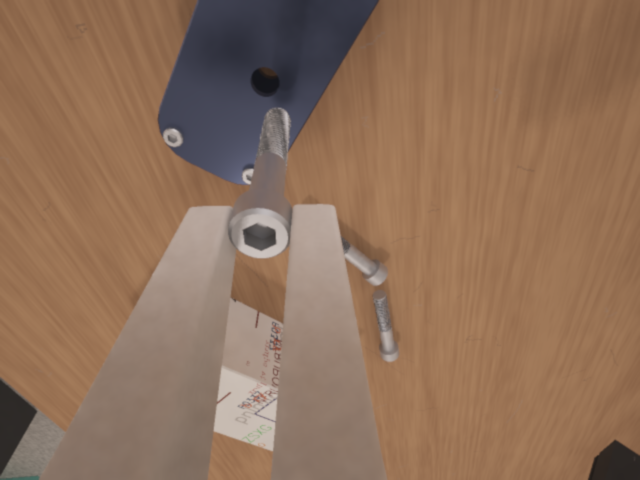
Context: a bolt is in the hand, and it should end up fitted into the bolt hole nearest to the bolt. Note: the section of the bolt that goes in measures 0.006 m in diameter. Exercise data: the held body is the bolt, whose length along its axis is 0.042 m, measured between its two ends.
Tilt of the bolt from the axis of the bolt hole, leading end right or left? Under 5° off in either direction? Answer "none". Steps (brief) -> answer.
Leading end at x=277, y=119
30 mm back along its center line: x=266, y=190
If it were straight, that would be at x=263, y=188
The difference has a component of 3.6 px right
At about 6.03 px/mm, that's 3.6 / 6.03 = 0.6 mm
Its tail end leans asin(0.6 / 30) = 1° that way, so its leading end points left
Answer: none

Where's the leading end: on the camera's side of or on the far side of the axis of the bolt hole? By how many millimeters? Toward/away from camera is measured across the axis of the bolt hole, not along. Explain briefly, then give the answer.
Leading end at x=277, y=119, bolt hole at x=265, y=82
Gap along the axis ≈ 8.3 mm
Pushed straight in, it lands at x=280, y=106
Its miss has a component of 18.2 px away from the camera
Scale that way ≈ 4.16 px/mm
Offset = 18.2 / 4.16 = 4.4 mm
Answer: Far side, 4.4 mm
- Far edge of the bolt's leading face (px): x=274, y=131
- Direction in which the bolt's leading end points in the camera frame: [-0.03, -0.64, 0.77]
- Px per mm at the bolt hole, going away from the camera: 4.3
